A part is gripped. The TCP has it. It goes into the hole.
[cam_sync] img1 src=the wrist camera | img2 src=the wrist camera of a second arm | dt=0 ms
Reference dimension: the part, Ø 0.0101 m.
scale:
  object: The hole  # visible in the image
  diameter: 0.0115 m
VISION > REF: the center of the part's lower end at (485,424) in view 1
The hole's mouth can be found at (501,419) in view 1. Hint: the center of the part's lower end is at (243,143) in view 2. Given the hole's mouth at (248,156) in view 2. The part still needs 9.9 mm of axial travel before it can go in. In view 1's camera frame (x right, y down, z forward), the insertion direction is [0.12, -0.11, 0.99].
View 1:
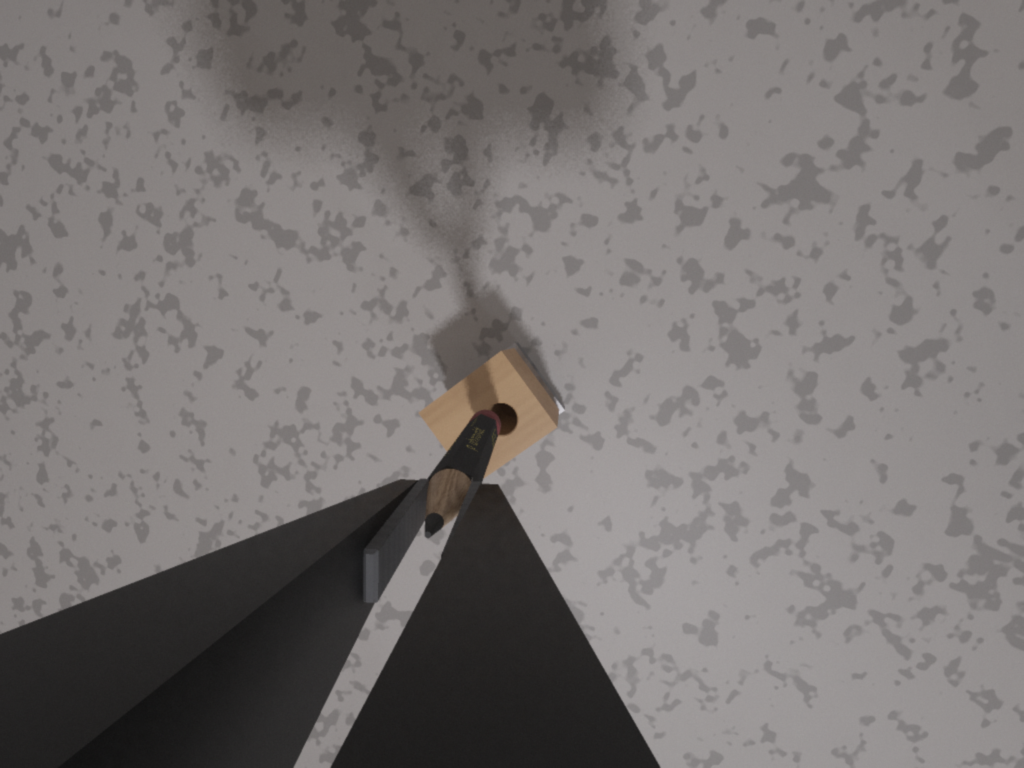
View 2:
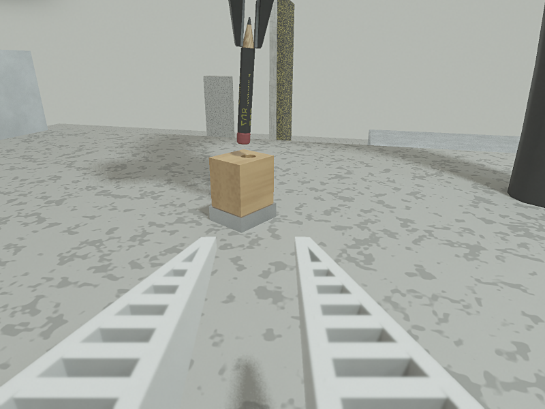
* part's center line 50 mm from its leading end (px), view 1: (463,467)
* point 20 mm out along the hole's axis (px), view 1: (491,430)
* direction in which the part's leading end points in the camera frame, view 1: [0.05, -0.11, 0.99]
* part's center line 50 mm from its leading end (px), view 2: (246,72)
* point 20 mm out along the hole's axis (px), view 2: (247,129)
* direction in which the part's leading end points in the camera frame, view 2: [-0.08, 0.94, 0.34]
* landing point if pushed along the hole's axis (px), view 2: (243,156)
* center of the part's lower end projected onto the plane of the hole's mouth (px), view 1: (490,419)

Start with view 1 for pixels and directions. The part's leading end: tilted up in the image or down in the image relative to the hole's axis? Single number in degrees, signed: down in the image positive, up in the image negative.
0

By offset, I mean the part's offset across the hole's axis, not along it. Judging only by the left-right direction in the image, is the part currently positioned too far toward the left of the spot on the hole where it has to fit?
Yes

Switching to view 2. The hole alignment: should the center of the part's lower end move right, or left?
right

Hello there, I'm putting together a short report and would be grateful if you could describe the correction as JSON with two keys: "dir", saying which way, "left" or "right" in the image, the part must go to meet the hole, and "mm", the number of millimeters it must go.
{"dir": "right", "mm": 3.6}
